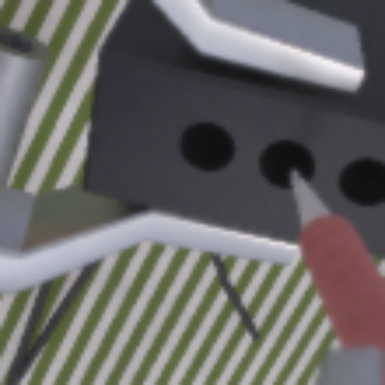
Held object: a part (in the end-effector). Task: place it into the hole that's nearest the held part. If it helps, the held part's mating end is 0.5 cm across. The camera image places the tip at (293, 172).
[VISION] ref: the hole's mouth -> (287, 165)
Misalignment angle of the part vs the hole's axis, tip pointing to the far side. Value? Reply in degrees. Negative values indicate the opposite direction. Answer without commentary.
+18

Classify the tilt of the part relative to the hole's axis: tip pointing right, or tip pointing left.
Left
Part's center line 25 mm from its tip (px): (317, 221)
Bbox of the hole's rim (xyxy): [258, 140, 315, 189]
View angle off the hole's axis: 31°
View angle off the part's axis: 17°
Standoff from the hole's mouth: 0.7 mm
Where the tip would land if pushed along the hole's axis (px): (294, 170)
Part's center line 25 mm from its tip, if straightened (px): (275, 268)
